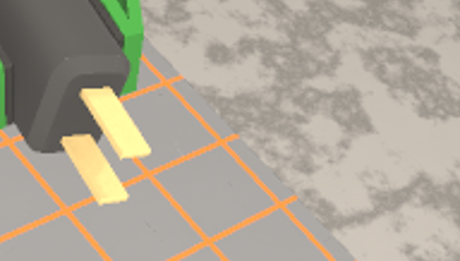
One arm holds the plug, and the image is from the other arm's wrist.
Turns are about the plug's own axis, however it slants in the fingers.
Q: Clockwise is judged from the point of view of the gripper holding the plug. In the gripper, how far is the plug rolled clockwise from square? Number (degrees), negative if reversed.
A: -16

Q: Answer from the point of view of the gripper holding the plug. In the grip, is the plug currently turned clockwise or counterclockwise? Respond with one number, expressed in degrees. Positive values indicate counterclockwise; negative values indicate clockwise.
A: 16

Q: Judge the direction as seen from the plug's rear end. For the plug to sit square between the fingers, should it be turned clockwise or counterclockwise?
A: Clockwise

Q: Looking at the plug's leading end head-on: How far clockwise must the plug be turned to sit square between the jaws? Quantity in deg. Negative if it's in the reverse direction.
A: -16
